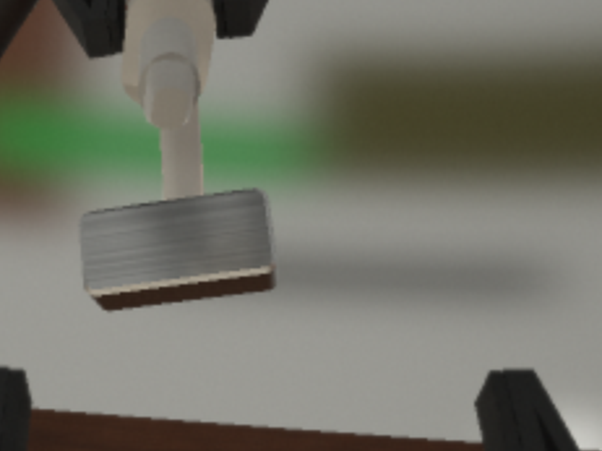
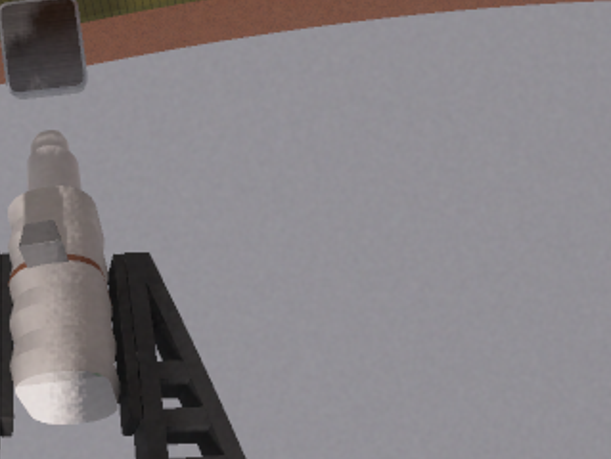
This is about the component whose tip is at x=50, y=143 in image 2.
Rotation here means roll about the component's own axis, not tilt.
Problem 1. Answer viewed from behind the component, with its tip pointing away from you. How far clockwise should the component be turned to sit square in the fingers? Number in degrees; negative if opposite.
16
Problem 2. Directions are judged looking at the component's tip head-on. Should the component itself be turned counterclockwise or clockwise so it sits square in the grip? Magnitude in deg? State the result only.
Counterclockwise, 16°
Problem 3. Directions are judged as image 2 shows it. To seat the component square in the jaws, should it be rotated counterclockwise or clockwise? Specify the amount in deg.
Clockwise, 16°
